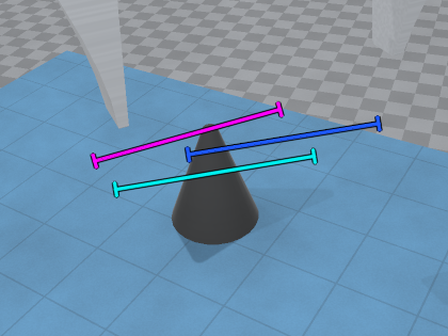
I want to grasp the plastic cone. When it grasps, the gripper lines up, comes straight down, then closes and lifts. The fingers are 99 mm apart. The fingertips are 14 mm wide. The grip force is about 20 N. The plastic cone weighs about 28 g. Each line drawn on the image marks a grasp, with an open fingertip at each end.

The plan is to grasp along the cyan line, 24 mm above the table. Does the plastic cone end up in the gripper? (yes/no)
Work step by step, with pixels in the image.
Open fingertips: (115, 189) and (314, 156)
Way in: clear.
The fingers overlap it by 28 mm from their tips.
Width at the pads: 26 mm
Once gripped, the pads press on it about 20° from head-on.
Weight: about 28 g
Center of mass: (213, 190), 3 mm horizontally from the middle of where it's gripped
The pads can hold that.
Answer: yes
